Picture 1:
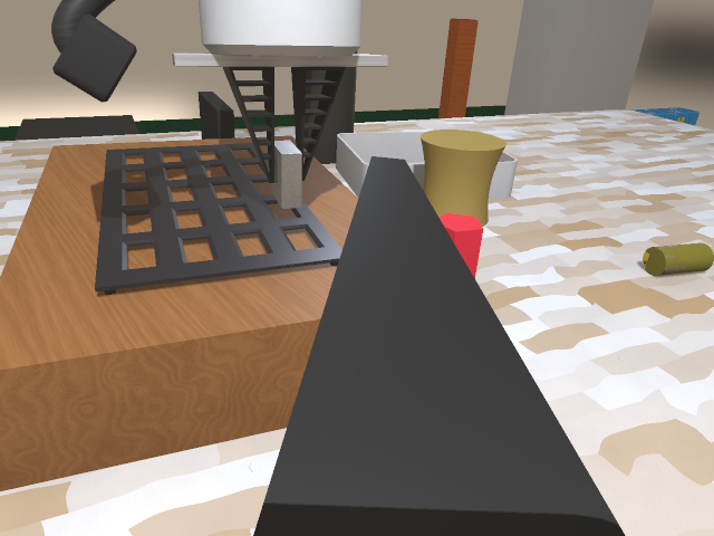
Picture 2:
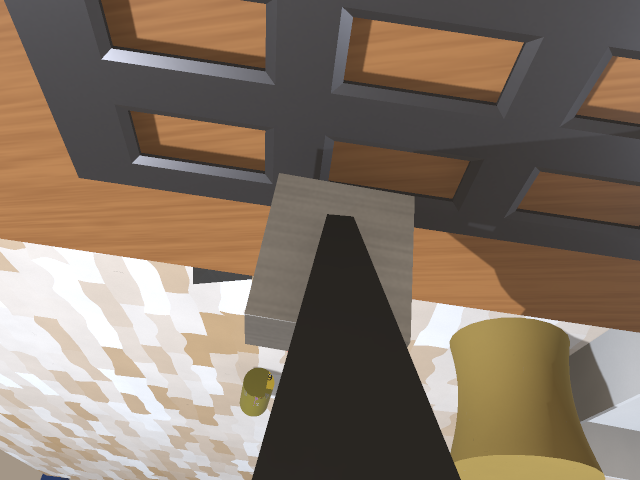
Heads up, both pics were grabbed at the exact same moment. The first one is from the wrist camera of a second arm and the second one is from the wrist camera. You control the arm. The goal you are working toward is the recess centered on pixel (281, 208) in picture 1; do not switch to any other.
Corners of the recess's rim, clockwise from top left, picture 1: (265, 201), (286, 199), (298, 216), (276, 218)
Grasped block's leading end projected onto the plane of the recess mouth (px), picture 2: (346, 169)
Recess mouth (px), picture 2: (396, 175)
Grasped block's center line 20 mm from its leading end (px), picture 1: (286, 167)
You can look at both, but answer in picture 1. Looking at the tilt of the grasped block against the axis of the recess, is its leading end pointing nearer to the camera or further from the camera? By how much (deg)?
0.9° further
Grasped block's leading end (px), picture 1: (286, 199)
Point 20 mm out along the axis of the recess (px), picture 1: (281, 177)
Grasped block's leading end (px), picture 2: (342, 203)
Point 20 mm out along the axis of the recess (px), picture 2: (393, 250)
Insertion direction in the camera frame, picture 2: [0.12, -0.80, 0.59]
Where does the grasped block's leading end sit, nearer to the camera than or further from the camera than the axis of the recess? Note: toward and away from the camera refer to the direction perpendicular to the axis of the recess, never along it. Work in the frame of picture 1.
Nearer
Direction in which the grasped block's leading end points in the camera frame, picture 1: [-0.05, 0.88, 0.46]
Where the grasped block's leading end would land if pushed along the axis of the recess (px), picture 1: (286, 215)
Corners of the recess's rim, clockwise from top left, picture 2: (333, 144), (471, 164), (452, 204), (327, 186)
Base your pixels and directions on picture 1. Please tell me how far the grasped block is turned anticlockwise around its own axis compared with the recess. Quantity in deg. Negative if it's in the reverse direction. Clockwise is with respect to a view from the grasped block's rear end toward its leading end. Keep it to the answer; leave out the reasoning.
-1.1
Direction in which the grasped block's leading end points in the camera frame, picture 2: [0.13, -0.79, 0.59]
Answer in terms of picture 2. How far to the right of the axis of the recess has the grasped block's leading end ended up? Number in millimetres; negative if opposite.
-10.8
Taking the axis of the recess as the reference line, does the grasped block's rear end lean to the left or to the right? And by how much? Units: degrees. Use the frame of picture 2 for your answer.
0.9° left
